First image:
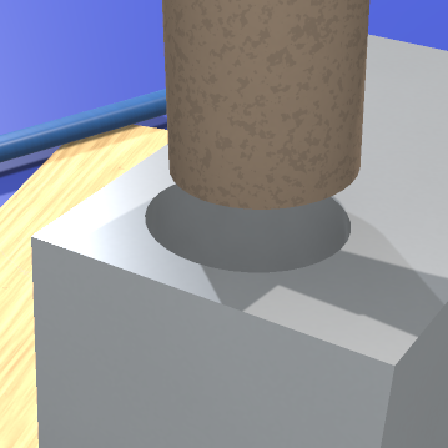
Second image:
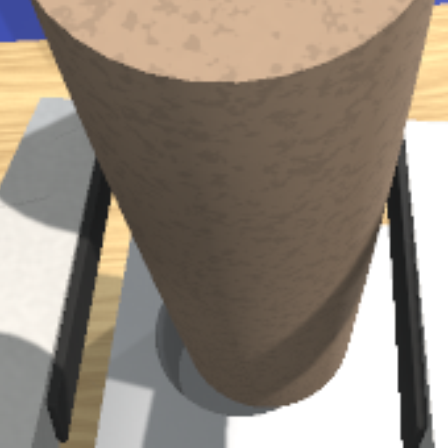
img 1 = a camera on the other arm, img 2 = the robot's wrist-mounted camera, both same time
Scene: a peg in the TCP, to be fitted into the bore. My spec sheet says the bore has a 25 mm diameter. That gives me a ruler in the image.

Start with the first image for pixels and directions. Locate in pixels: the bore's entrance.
(247, 219)
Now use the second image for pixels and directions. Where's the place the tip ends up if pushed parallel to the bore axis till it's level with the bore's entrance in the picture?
(267, 335)
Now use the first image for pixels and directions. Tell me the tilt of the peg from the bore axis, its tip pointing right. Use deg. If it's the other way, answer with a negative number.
4
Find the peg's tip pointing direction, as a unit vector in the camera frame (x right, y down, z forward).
[0.09, 0.83, 0.55]
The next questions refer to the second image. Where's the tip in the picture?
(267, 330)
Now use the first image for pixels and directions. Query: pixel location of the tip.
(263, 164)
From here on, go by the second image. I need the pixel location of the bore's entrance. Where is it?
(240, 334)
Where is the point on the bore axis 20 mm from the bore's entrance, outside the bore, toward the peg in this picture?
(238, 312)
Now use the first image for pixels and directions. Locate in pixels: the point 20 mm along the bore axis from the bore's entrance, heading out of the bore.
(259, 63)
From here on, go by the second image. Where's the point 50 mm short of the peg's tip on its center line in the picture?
(257, 217)
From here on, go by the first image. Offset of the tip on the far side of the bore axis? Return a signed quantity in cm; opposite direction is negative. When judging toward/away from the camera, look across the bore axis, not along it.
0.36
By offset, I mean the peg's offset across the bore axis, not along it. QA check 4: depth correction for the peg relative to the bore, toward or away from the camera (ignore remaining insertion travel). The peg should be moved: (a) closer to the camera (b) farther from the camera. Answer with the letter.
a
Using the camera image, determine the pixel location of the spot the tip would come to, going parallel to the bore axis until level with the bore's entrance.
(259, 205)
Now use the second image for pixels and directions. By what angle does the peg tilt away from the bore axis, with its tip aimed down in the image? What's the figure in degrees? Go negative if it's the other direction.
4
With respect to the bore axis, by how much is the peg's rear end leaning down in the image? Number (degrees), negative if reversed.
-4
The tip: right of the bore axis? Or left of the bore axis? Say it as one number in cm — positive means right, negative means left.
0.39
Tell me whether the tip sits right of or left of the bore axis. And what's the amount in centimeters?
Right, 0.39 cm
